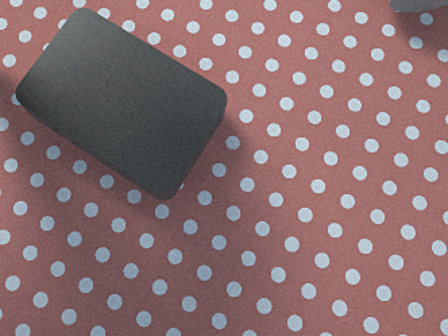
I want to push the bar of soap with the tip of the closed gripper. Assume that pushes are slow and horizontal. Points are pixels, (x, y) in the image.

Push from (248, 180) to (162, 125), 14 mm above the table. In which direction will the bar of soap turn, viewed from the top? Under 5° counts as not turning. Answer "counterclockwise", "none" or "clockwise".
none
